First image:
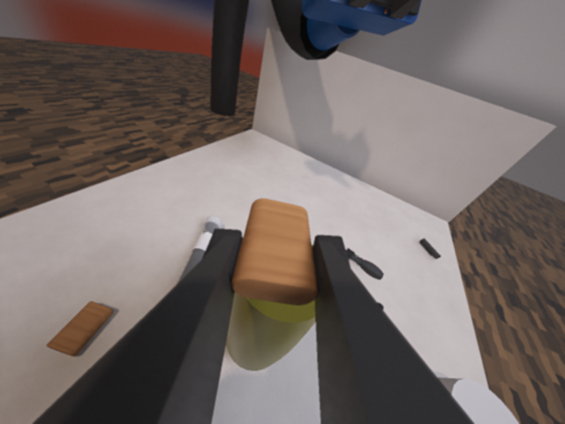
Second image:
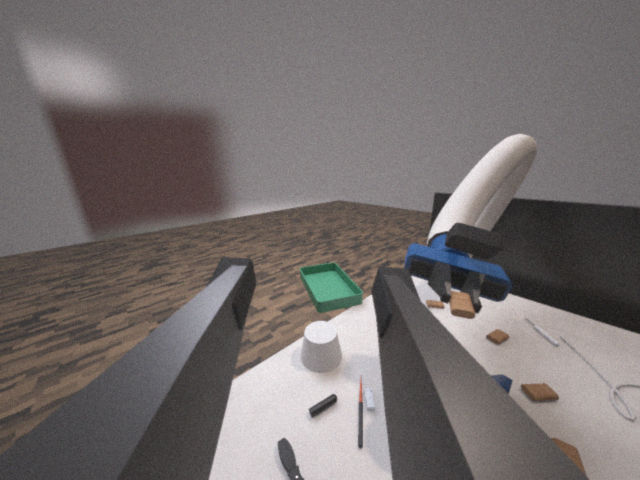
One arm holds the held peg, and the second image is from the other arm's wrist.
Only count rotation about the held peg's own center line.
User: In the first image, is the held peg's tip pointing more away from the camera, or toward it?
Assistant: away
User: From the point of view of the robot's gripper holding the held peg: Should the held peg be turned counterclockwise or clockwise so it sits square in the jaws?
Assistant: counterclockwise
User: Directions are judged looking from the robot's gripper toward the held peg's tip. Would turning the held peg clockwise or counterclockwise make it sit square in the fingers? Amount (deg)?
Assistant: 11° counterclockwise
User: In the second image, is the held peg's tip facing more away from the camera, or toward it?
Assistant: toward
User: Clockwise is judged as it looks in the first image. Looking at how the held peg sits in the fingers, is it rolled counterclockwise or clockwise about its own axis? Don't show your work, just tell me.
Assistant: clockwise
